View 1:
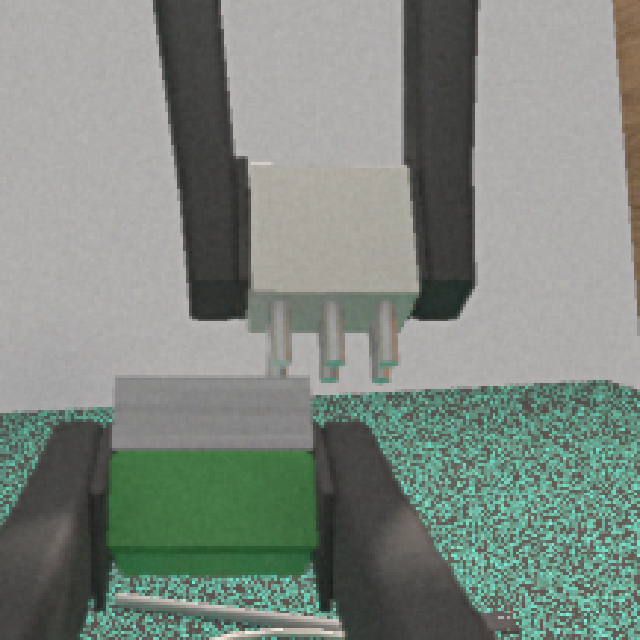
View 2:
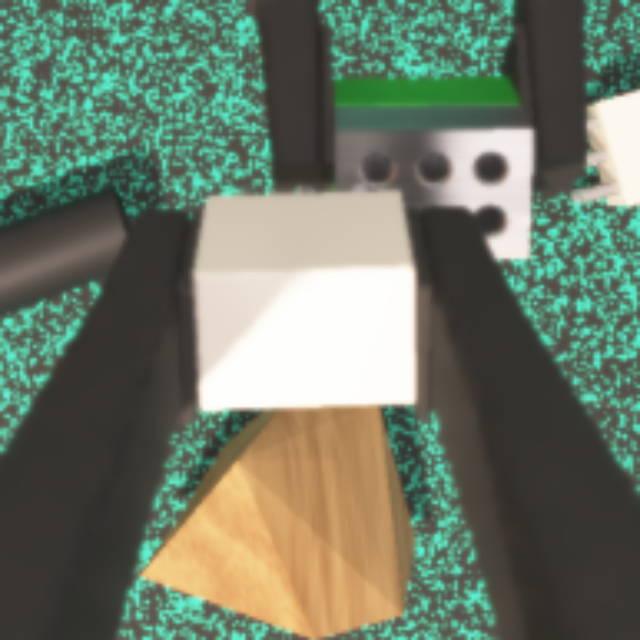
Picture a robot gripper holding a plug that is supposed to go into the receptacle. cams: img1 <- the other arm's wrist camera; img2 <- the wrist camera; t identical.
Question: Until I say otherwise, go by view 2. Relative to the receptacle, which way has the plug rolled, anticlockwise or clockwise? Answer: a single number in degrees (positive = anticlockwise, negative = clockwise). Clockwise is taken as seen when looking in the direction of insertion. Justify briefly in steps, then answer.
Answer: Across its tip, its midline runs from (239, 224) to (370, 220)
Matched to the receptacle, that would run from (239, 223) to (370, 221)
So it's rolled about 1° anticlockwise
Final answer: 1
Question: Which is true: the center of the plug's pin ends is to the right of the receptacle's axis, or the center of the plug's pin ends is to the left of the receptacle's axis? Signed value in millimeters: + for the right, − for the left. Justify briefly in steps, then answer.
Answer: Tip at (305, 222), receptacle at (433, 196)
Gap along the axis ≈ 4.5 mm
Pushed straight in, it lands at (305, 209)
Its miss has a component of 129.3 px to the left
Scale that way ≈ 7.08 px/mm
Offset = 129.3 / 7.08 = 18.3 mm
Final answer: -18.3
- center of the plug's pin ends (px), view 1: (332, 372)
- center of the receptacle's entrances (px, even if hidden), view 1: (212, 397)
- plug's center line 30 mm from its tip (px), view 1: (323, 196)
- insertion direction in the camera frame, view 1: [0.00, 0.88, -0.48]
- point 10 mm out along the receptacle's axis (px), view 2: (441, 226)
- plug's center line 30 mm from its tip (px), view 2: (305, 334)
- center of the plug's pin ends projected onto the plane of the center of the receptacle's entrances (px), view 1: (333, 401)
